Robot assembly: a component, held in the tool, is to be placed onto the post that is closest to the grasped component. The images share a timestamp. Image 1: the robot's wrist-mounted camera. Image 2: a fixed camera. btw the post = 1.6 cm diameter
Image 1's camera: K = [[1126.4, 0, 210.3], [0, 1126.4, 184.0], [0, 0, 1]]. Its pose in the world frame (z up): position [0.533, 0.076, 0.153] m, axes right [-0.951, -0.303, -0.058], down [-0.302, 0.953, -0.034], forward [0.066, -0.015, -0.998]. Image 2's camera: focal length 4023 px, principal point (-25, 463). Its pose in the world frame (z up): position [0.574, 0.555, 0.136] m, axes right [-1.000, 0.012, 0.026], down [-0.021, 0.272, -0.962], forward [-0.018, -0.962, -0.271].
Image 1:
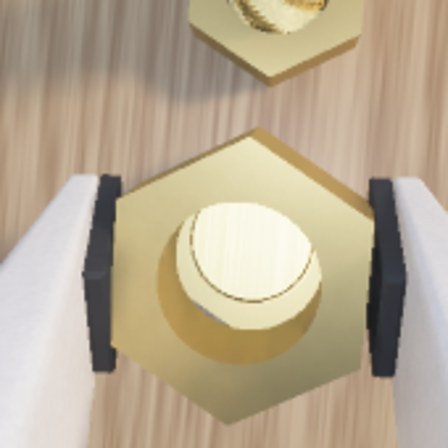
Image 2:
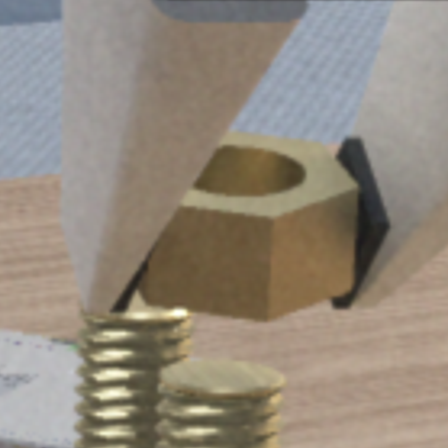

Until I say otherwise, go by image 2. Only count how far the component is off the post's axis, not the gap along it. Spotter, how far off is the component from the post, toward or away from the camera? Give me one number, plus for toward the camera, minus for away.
+2 mm
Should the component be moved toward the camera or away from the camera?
away from the camera
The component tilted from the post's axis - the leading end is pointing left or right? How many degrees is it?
left, 1°
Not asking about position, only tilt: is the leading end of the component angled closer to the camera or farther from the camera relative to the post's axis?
farther
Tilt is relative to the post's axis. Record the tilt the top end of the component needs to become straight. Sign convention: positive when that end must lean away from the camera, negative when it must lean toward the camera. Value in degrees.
10°
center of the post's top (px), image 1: (252, 240)
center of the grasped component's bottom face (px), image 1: (249, 257)
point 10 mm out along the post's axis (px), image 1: (250, 241)
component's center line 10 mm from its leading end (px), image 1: (241, 276)
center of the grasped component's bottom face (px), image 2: (231, 275)
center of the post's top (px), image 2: (222, 373)
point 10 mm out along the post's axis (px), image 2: (225, 294)
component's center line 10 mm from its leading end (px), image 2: (235, 198)
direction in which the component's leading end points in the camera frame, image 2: [-0.02, 0.90, 0.44]
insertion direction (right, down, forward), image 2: [-0.03, 0.96, 0.27]
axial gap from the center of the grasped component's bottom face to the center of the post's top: 13 mm
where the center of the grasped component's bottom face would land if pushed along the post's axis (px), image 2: (227, 377)
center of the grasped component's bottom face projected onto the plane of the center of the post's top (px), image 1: (251, 254)
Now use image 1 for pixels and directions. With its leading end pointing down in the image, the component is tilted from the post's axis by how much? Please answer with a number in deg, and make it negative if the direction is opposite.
-10
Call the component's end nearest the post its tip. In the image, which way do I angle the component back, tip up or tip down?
Tip down
